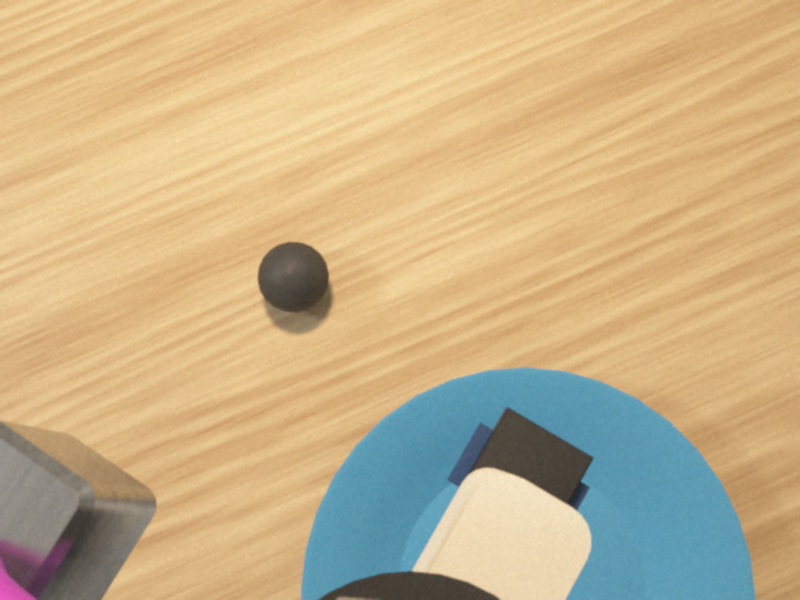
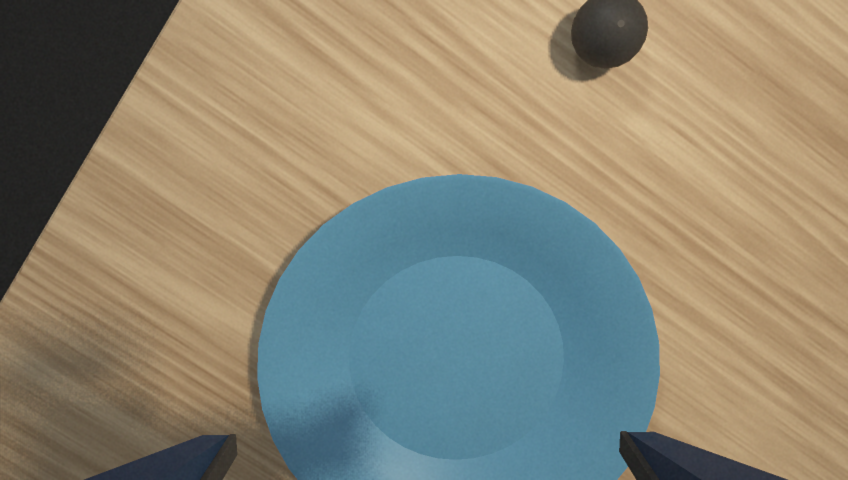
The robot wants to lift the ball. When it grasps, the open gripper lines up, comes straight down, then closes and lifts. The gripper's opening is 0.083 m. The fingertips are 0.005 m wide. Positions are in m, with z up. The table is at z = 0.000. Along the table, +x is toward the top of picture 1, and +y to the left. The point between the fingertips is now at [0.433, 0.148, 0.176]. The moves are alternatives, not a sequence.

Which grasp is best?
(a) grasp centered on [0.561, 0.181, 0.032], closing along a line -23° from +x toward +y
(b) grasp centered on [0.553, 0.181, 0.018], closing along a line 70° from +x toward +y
(b)
